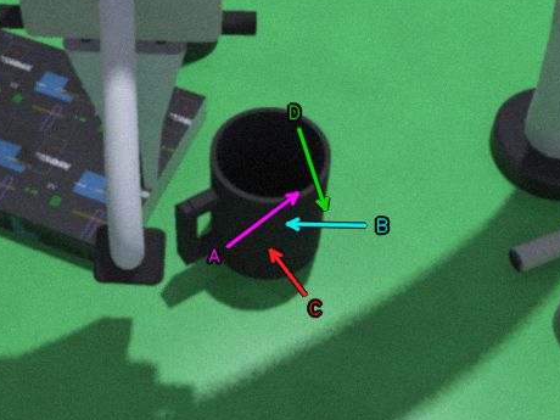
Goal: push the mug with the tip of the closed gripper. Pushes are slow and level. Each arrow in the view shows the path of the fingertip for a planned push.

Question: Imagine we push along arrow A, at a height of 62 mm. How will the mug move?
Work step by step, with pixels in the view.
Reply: The push goes from [228, 246] to [297, 193].
In the view, it goes mostly right.
The center of mass is at [259, 204]. Projected to the push's height, it's at [260, 181].
The push's line passes below the center of mass.
Pushing right, below the center of mass, turns it counterclockwise.
Answer: It slides, and turns counterclockwise by about 50° (seen from above).
